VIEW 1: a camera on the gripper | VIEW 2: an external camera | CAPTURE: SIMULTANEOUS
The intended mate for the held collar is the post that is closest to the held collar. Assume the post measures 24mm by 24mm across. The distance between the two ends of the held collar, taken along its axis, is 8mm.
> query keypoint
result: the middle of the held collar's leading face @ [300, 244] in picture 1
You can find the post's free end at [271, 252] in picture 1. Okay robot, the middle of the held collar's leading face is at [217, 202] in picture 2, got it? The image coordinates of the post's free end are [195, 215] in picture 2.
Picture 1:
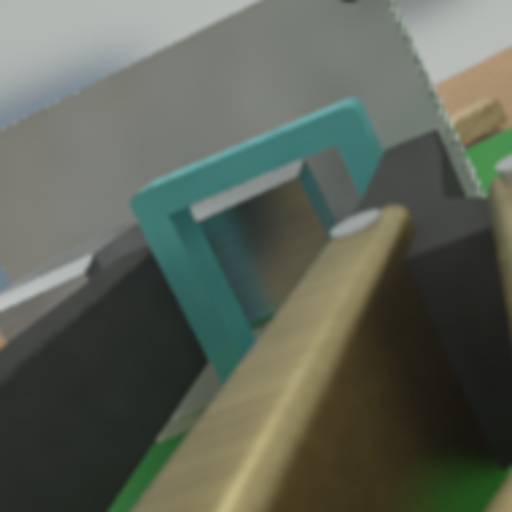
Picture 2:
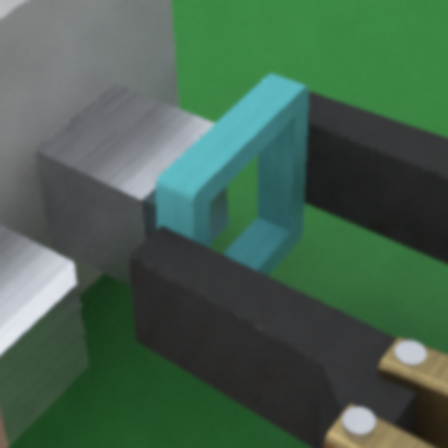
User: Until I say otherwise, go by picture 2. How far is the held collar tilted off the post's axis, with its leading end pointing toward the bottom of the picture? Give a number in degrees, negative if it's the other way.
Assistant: +1

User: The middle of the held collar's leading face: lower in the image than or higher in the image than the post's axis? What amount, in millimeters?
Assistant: Higher, 3.9 mm

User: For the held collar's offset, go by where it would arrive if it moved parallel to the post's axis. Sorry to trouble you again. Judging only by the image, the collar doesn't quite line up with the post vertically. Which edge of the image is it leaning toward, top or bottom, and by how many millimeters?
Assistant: Top, 3.9 mm

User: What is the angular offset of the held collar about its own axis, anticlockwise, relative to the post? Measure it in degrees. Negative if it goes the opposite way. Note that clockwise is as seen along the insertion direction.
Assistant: -2

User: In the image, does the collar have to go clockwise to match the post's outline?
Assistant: No.

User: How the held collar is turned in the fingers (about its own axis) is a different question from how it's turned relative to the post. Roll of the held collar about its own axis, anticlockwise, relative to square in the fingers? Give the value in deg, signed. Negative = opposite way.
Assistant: 0

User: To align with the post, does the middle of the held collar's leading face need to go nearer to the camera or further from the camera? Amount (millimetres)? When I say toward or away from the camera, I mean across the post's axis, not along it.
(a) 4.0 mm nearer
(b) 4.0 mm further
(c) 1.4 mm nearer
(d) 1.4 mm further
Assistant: a

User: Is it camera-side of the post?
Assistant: No.

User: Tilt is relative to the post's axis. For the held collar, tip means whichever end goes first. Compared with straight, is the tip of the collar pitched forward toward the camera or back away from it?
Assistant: The tip is pitched forward toward the camera.

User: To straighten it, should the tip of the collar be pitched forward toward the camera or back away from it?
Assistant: The tip should be pitched back away from the camera.
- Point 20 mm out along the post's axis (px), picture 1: [233, 304]
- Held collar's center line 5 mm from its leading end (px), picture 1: [294, 255]
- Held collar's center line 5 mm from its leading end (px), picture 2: [240, 212]
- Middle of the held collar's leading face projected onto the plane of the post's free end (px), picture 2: [213, 200]
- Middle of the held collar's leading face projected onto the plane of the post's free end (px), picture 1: [301, 242]

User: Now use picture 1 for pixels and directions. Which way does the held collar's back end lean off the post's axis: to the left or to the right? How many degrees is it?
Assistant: Right, 2 degrees

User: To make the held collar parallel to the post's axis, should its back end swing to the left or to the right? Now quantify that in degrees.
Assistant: Left, 2 degrees
